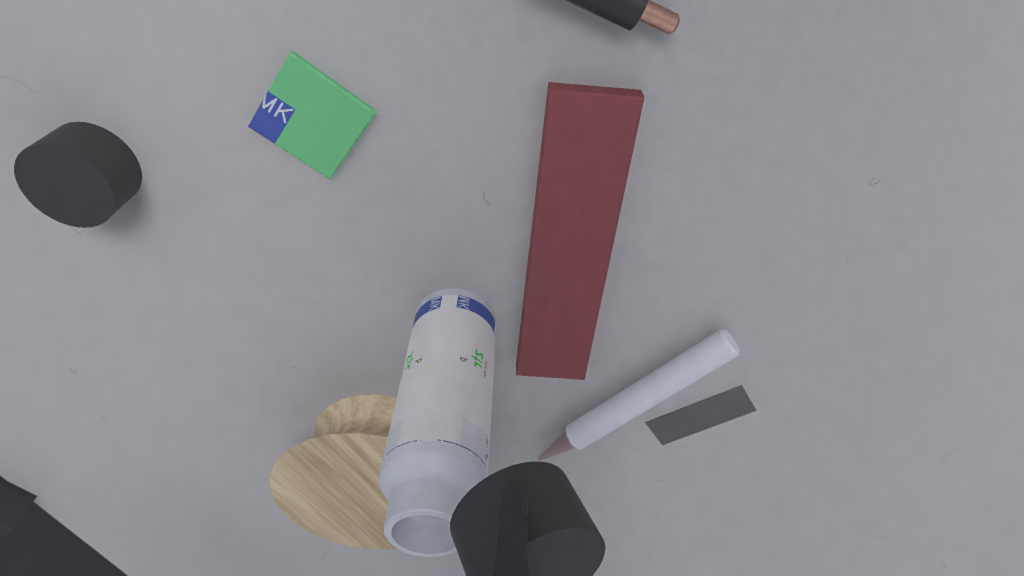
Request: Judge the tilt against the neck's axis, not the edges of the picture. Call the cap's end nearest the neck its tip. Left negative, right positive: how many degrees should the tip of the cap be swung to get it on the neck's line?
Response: 23°
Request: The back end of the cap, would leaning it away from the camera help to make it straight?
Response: Yes
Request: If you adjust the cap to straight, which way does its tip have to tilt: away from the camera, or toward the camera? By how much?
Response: Toward the camera, 4 degrees
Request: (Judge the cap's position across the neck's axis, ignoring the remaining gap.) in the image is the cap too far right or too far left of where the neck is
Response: too far right
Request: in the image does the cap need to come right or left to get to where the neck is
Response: left
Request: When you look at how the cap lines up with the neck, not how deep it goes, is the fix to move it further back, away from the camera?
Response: Yes
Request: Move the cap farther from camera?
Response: Yes
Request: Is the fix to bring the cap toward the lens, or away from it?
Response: Away from the lens, 33 mm.
